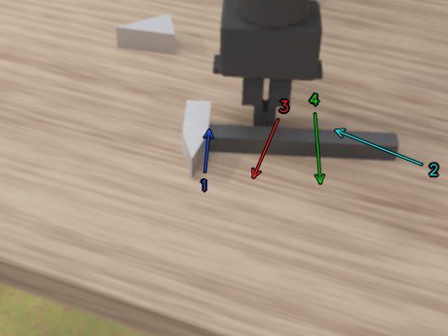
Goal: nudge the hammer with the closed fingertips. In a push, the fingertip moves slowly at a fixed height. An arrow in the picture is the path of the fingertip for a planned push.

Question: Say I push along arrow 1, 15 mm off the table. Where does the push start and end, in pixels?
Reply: From [204, 172] to [209, 130]

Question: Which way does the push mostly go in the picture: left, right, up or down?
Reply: up

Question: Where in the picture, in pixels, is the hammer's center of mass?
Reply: [208, 133]

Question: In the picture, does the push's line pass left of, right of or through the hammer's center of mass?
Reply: Through it

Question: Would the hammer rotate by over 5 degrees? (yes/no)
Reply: no
